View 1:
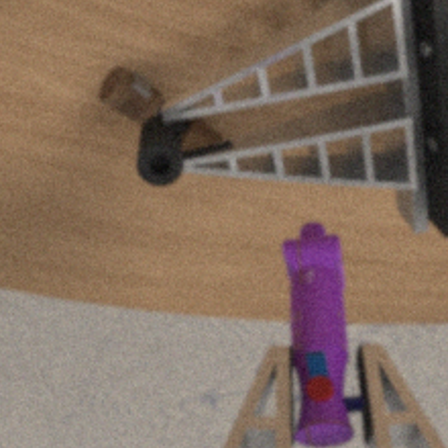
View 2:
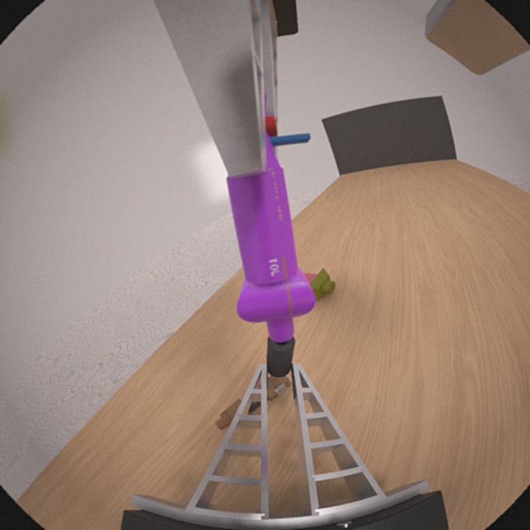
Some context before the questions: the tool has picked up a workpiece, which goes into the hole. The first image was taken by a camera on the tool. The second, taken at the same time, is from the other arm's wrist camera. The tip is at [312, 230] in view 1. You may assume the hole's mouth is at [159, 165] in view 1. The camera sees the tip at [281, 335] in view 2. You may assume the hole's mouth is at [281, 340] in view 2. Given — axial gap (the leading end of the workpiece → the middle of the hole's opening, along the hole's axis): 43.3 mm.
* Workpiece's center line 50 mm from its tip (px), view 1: [323, 412]
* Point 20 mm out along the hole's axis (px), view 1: [158, 198]
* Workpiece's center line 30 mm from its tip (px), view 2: [261, 210]
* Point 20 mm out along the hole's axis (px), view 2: [284, 310]
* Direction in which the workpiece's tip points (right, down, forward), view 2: [0.17, 0.95, 0.28]
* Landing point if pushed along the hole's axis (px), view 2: [273, 408]
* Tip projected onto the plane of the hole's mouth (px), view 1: [283, 154]
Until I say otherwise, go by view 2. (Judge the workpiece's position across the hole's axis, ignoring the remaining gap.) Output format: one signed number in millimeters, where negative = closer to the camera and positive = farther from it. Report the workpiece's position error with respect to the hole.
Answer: -38.3
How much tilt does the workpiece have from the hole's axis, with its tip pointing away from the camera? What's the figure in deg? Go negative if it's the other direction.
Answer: -9
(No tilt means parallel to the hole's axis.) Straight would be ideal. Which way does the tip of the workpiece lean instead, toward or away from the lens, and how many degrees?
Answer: Toward the lens, 9°
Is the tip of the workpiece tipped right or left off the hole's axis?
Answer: Right
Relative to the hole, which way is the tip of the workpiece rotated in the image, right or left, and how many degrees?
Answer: Right, 12 degrees
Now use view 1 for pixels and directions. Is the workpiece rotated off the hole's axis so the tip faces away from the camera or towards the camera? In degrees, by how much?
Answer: Towards, 11°
